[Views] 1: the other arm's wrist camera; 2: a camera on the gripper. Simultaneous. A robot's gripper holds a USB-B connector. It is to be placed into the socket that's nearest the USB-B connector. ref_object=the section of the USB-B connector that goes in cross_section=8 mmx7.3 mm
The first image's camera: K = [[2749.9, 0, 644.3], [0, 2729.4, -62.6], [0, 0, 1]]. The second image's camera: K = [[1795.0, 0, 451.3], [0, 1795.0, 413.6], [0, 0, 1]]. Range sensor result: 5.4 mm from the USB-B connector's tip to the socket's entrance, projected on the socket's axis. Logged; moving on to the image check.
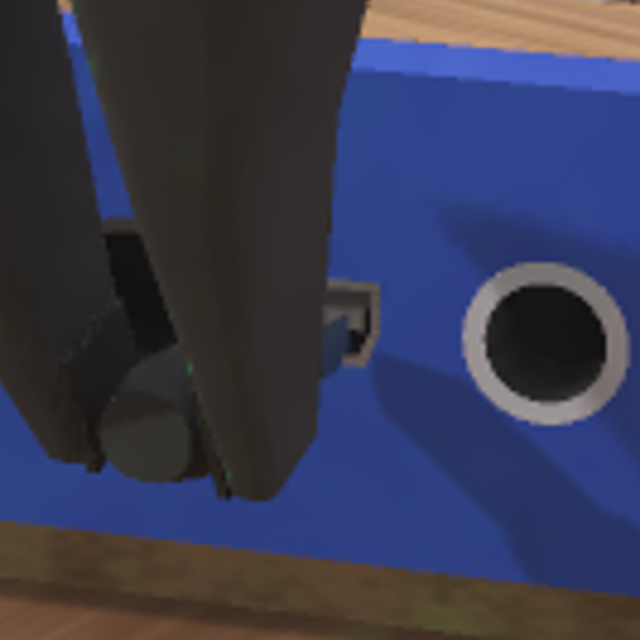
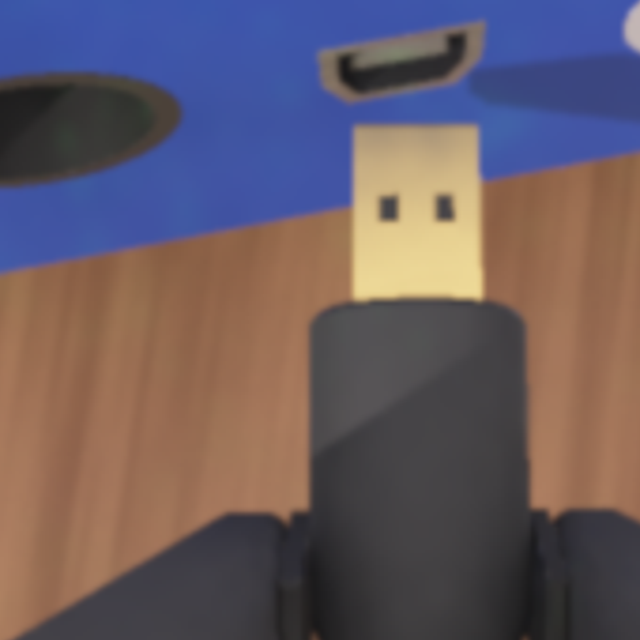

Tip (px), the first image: [318, 335]
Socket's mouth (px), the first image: [334, 321]
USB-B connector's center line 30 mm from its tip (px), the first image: [180, 416]
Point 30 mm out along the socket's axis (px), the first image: [249, 407]
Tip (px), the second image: [415, 141]
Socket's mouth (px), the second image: [401, 65]
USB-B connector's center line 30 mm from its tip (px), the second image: [421, 596]
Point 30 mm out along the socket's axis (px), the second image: [494, 503]
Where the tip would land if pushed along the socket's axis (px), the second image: [398, 65]
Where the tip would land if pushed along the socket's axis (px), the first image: [332, 321]
